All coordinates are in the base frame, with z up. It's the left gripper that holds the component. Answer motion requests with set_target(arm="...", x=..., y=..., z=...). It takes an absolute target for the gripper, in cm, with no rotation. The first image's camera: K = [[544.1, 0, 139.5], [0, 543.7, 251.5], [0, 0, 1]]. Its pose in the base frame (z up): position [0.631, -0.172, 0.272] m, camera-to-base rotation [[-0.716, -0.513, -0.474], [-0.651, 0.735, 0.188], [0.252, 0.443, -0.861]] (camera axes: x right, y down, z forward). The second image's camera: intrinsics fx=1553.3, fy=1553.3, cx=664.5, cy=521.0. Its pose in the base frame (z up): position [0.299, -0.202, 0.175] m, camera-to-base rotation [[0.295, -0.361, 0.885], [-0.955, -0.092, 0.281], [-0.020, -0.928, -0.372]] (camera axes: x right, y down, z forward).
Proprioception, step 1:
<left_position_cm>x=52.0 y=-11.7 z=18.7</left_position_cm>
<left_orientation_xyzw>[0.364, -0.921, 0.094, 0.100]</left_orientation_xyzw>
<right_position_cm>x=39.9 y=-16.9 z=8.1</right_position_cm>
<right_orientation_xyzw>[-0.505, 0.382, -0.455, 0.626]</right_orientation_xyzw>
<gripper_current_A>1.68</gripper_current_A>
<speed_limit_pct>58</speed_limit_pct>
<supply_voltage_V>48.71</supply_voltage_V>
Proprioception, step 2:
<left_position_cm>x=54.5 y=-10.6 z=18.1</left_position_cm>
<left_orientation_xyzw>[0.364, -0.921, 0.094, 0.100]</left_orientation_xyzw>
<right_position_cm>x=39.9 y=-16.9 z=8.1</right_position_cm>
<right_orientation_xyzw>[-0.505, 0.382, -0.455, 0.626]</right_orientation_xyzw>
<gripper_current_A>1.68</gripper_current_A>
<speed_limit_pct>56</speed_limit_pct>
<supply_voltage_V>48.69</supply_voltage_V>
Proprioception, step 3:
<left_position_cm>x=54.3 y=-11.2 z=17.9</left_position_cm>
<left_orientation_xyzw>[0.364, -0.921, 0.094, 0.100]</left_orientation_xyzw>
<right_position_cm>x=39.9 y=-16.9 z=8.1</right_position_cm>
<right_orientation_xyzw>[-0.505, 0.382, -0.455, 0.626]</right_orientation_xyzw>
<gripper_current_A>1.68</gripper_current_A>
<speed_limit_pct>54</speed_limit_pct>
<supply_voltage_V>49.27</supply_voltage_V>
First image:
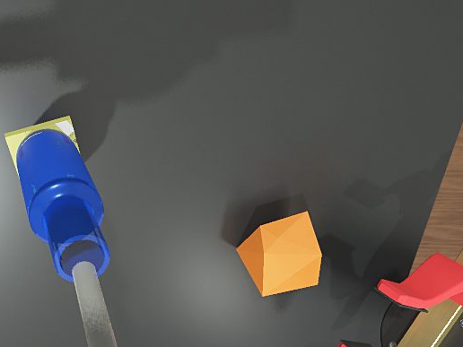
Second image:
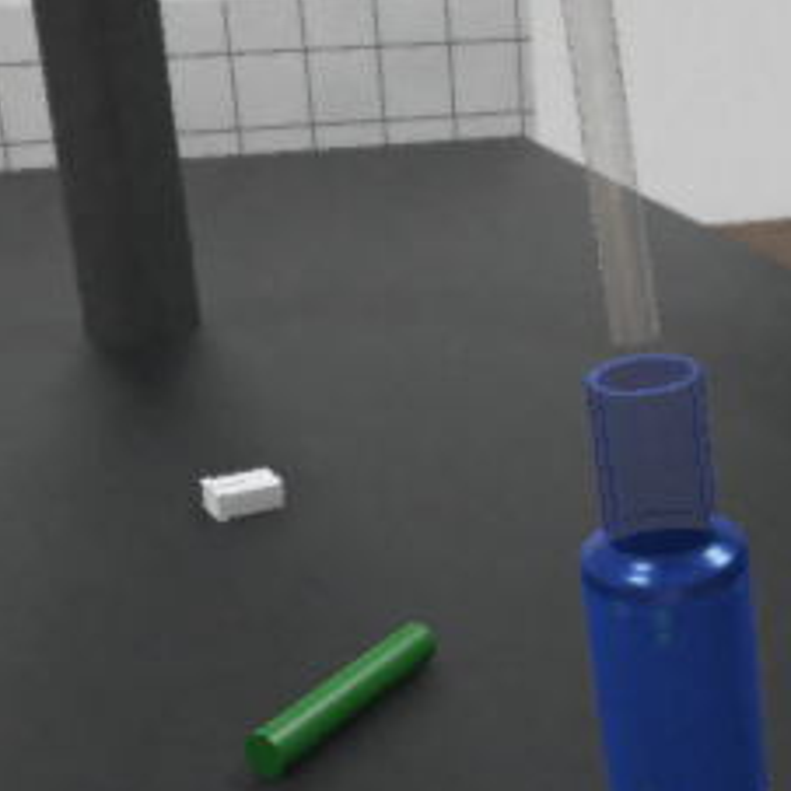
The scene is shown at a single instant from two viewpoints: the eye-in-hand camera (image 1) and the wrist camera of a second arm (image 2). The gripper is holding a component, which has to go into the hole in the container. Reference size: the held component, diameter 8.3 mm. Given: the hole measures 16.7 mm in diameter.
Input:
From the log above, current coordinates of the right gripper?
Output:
x=39.9 y=-16.9 z=8.1
